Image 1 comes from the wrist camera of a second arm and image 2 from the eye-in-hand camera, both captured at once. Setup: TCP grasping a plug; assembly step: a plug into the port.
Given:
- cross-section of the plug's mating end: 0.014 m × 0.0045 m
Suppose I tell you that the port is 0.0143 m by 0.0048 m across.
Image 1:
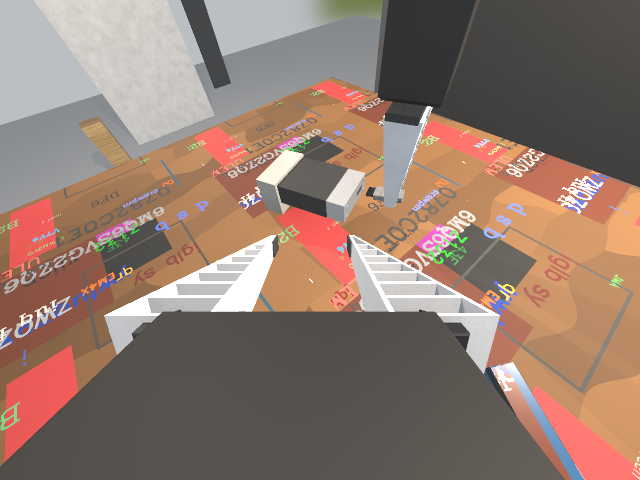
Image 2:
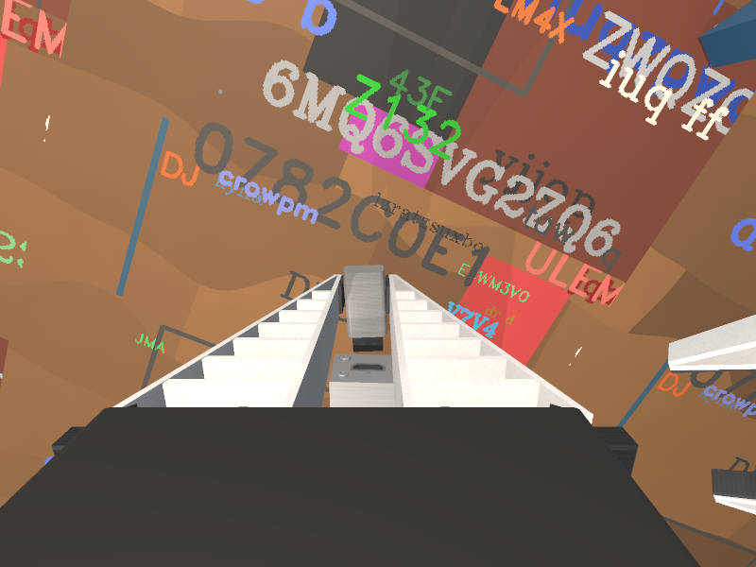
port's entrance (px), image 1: (359, 190)
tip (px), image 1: (367, 192)
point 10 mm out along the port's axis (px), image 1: (367, 192)
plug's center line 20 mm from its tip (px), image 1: (384, 194)
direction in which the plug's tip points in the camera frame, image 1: [-0.90, -0.20, 0.40]
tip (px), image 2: (368, 348)
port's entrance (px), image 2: (368, 367)
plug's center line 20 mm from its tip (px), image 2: (366, 312)
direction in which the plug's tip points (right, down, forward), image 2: [0.04, 0.90, 0.44]
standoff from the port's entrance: 10 mm
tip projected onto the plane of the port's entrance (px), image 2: (368, 368)
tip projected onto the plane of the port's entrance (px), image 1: (359, 189)

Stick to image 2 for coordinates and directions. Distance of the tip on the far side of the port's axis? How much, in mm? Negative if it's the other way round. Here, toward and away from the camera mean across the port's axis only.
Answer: -1

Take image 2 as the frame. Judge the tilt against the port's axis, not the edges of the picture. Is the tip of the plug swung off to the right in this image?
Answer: Yes.

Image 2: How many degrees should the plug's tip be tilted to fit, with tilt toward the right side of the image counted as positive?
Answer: -4°

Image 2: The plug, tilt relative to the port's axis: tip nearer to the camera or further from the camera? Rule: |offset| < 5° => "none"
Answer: further
